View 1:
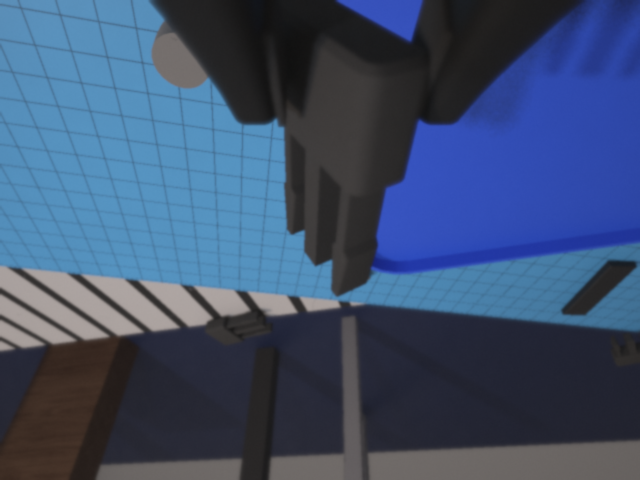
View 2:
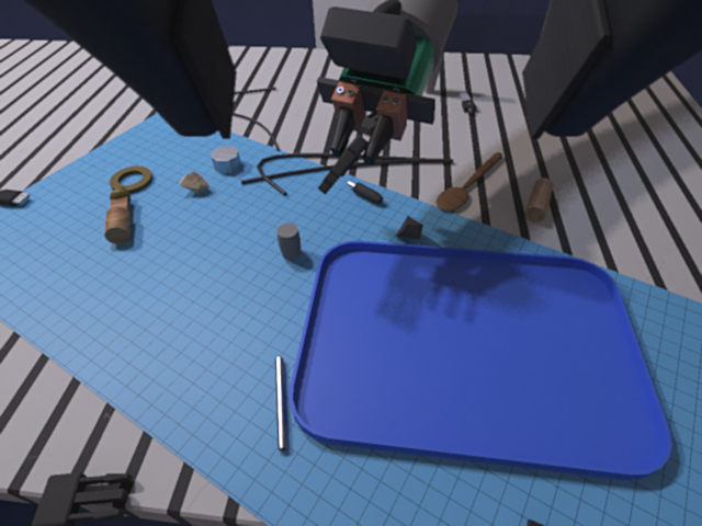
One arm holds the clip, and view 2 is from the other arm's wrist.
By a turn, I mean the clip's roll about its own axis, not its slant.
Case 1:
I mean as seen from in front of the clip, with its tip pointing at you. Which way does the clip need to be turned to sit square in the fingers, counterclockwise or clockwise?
counterclockwise
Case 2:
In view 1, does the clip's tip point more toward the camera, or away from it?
away
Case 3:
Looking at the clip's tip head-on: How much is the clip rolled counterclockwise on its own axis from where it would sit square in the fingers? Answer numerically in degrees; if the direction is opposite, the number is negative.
-30
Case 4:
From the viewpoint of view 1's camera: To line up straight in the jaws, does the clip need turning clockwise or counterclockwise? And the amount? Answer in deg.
clockwise, 30°
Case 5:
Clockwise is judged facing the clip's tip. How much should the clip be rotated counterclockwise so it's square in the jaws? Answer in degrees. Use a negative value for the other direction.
30
